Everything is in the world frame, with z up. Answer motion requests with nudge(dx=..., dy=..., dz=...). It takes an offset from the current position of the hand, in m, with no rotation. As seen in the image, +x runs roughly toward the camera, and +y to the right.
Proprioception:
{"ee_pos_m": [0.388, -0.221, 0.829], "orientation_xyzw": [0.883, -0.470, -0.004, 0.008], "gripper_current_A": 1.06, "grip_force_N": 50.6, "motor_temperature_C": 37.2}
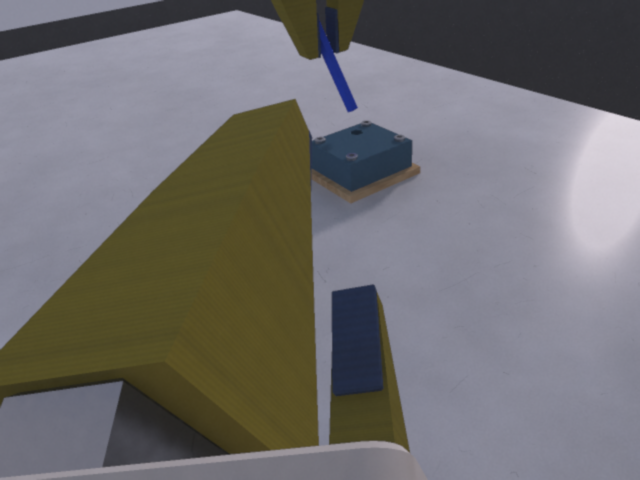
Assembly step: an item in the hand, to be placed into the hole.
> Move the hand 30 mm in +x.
nudge(dx=0.030, dy=0.000, dz=0.000)
